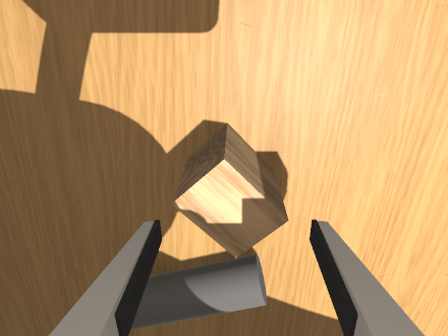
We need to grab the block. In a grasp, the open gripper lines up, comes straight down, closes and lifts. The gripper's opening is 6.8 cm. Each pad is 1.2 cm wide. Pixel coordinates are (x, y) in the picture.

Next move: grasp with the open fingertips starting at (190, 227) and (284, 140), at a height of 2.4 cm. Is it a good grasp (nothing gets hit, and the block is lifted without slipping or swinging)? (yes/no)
yes
